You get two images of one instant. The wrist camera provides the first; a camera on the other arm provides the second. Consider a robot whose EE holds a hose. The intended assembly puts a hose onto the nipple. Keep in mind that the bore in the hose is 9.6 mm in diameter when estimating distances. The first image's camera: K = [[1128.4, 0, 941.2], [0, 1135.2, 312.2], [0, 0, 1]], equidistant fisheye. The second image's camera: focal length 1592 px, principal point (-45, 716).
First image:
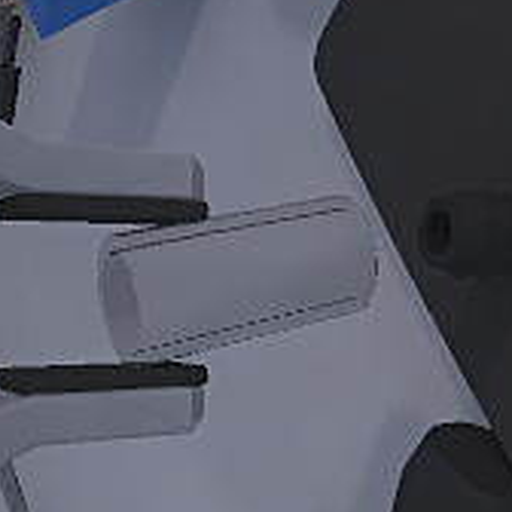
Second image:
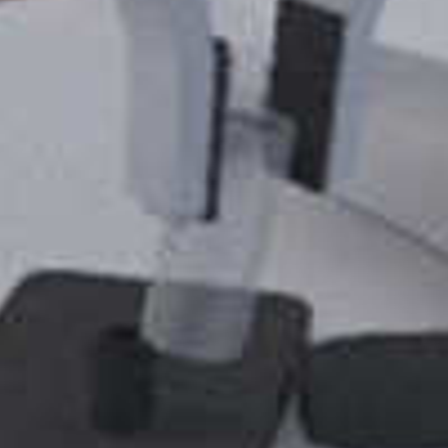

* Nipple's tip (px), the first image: (438, 232)
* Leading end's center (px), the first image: (346, 253)
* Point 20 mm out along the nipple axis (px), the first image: (265, 224)
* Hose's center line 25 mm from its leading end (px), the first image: (136, 299)
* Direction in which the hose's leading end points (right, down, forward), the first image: [0.46, -0.20, 0.87]
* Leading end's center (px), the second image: (191, 342)
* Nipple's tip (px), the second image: (123, 334)
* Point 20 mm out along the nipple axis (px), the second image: (129, 182)
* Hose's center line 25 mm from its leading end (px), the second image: (238, 134)
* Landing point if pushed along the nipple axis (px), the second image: (190, 368)
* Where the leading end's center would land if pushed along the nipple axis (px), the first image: (373, 254)

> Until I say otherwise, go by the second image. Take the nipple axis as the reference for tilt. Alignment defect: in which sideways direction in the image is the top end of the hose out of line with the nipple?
Right

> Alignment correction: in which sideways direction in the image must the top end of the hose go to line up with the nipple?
Left

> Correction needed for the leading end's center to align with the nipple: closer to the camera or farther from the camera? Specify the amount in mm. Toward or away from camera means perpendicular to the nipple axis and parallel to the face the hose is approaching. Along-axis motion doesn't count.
Farther, 9 mm

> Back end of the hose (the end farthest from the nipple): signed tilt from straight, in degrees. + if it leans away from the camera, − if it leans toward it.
6°

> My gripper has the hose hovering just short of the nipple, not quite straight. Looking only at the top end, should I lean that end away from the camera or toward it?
Toward the camera.

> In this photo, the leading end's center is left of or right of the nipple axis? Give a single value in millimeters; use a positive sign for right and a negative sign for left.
9

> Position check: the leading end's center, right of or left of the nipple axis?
Right
